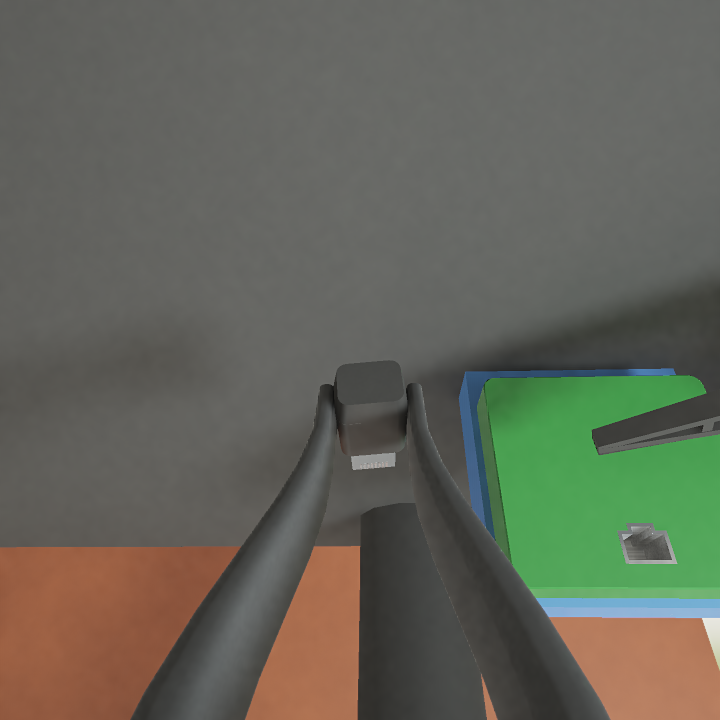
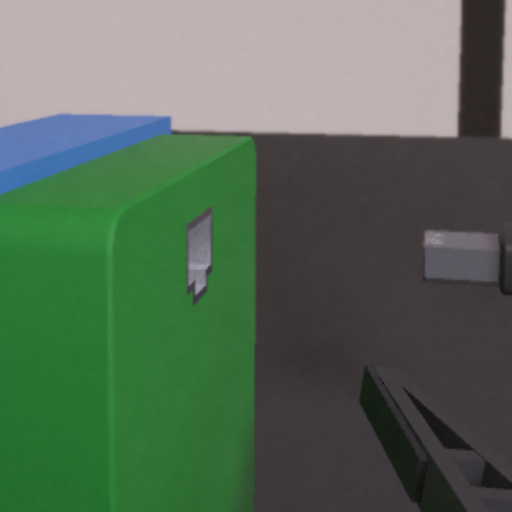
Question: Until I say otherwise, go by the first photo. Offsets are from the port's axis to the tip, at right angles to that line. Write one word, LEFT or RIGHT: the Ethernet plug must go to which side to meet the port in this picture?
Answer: RIGHT
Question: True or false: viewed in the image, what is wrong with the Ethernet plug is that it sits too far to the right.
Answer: False
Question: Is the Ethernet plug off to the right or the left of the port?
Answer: It's off to the left.
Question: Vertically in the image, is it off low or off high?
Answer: High
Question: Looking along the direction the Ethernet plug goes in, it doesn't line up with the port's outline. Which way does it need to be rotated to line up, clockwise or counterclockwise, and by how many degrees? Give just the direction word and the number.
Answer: clockwise 5
